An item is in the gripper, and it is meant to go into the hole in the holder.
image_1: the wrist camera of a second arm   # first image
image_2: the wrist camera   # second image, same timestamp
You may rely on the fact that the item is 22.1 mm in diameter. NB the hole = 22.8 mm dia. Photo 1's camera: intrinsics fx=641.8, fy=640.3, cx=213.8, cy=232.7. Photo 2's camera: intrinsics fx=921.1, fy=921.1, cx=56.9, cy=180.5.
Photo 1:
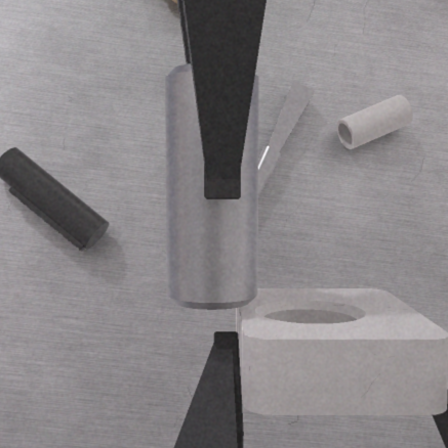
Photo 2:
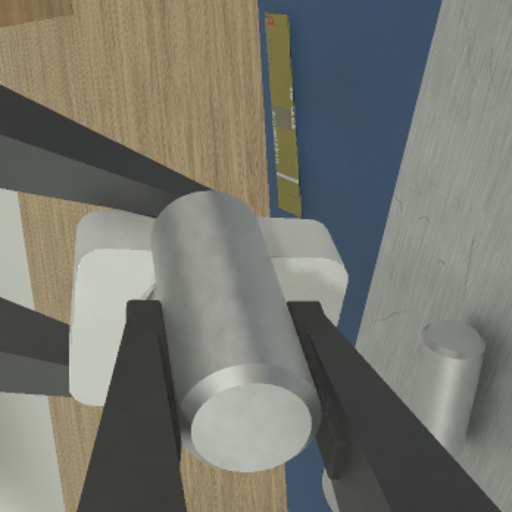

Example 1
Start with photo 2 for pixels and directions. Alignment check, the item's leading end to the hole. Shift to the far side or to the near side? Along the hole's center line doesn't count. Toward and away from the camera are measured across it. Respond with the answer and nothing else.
far side
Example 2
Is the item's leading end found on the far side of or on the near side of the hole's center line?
near side
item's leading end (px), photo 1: [212, 301]
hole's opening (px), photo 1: [309, 311]
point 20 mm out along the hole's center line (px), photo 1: [311, 229]
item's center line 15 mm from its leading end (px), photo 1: [212, 240]
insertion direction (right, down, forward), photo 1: [0.00, 1.00, 0.09]
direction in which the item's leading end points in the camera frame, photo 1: [0.00, 1.00, 0.09]
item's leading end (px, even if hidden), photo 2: [204, 232]
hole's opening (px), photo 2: [194, 319]
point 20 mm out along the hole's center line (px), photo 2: [206, 381]
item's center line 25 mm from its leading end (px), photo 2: [221, 307]
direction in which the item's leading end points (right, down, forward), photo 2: [0.01, -0.48, 0.87]
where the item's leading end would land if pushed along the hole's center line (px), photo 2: [202, 226]
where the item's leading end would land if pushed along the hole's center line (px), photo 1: [212, 312]
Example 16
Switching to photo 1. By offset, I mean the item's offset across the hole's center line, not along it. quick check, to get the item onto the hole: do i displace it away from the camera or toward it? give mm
away from the camera, 3 mm
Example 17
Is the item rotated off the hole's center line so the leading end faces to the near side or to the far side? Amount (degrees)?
0°
